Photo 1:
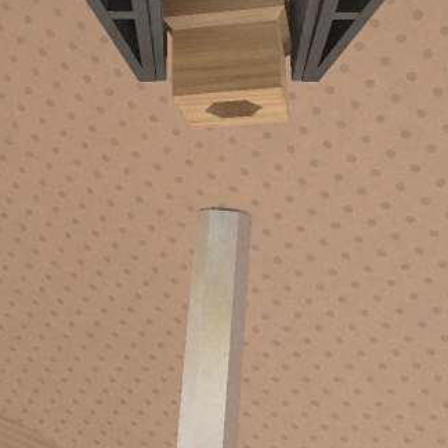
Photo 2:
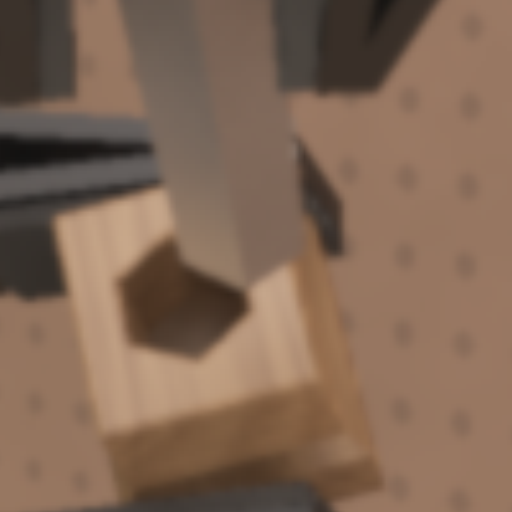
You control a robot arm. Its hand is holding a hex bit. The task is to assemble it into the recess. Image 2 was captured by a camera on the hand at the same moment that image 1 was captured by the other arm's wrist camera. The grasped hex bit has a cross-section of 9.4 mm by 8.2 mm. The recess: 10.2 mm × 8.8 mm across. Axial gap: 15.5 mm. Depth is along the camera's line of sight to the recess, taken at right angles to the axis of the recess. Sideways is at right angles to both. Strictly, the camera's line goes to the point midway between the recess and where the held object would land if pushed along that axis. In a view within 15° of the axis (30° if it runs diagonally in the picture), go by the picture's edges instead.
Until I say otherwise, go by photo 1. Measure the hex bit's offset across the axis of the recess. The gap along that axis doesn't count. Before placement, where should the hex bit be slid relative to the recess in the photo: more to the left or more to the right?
It should be slid more to the right.
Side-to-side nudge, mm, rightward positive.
2.1 mm
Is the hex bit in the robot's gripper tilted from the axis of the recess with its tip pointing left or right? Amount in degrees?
6 degrees right
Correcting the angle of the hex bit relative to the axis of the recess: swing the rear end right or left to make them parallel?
Right
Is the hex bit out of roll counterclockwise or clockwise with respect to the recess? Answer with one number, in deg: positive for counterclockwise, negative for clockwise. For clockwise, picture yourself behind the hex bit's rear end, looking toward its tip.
-9
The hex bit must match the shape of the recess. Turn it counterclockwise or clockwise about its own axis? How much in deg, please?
9 degrees counterclockwise
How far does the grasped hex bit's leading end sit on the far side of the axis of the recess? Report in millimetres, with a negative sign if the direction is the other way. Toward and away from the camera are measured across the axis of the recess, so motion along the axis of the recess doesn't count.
6.8
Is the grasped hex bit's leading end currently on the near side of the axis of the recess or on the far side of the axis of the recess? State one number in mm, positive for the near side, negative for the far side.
-6.8
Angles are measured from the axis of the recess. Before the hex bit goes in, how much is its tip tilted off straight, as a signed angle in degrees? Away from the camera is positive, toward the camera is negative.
-6°
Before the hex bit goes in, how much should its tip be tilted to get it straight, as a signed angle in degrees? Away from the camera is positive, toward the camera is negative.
+6°
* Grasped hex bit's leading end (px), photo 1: x=224, y=210
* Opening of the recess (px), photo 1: x=233, y=110
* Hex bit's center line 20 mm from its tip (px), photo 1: x=215, y=334
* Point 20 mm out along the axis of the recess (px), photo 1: x=237, y=228
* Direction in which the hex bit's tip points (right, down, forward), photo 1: [0.08, -0.95, 0.30]
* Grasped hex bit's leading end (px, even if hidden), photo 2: x=241, y=225
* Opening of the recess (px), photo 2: x=183, y=294
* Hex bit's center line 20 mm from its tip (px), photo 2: x=224, y=126
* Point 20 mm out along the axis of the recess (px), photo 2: x=126, y=184
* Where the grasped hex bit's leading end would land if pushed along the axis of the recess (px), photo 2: x=278, y=309
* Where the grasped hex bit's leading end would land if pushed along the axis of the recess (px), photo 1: x=222, y=123
